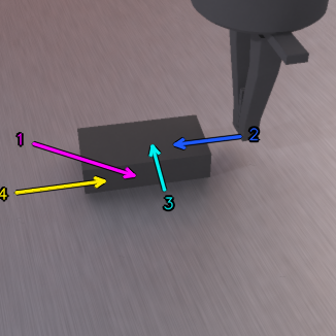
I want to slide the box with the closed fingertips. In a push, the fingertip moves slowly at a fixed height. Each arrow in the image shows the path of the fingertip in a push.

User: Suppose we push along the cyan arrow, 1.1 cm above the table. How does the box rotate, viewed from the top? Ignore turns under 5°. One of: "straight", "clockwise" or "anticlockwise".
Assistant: anticlockwise
